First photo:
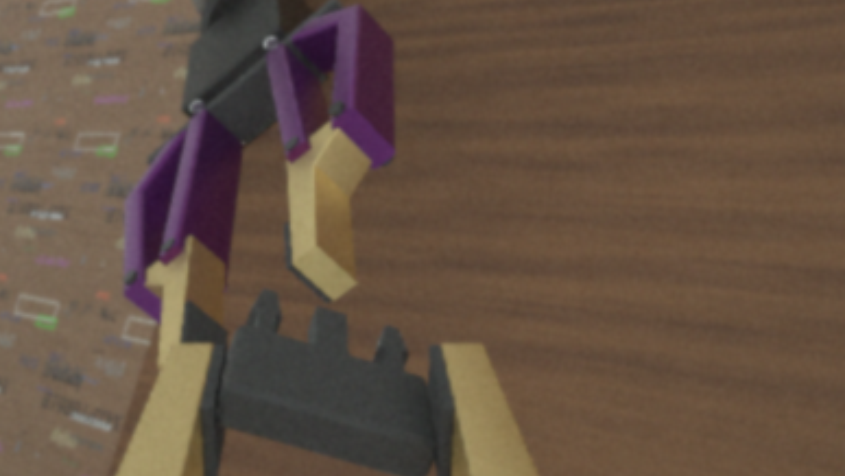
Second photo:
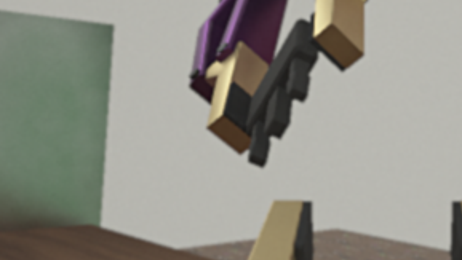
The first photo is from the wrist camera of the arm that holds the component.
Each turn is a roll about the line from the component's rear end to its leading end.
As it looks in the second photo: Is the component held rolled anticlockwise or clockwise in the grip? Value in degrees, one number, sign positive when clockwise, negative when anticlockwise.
-18
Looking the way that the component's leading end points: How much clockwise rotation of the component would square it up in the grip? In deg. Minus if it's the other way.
-18
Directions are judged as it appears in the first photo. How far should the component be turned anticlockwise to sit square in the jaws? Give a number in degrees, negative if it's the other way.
+18
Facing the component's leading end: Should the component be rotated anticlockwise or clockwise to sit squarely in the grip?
clockwise
